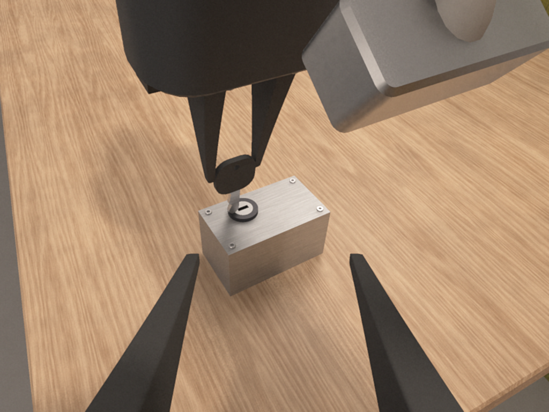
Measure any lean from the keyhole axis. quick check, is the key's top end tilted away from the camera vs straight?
no
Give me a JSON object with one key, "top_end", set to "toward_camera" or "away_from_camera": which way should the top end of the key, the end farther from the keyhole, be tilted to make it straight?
{"top_end": "away_from_camera"}
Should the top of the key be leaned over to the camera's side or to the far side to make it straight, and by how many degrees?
To the far side, 8 degrees.
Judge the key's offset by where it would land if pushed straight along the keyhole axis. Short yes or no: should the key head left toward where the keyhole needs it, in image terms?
No
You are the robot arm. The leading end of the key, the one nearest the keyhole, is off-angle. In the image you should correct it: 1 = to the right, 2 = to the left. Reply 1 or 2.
1
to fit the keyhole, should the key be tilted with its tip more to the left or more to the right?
right
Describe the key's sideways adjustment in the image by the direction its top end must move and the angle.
Left, 3°
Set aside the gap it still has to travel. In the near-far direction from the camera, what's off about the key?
It's too near the camera.
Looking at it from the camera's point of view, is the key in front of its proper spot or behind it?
front
